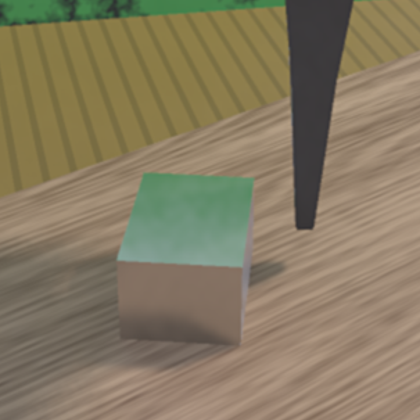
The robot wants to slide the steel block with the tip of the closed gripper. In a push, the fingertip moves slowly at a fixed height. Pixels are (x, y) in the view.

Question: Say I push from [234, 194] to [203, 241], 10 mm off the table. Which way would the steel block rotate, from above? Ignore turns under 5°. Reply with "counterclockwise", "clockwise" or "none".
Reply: none
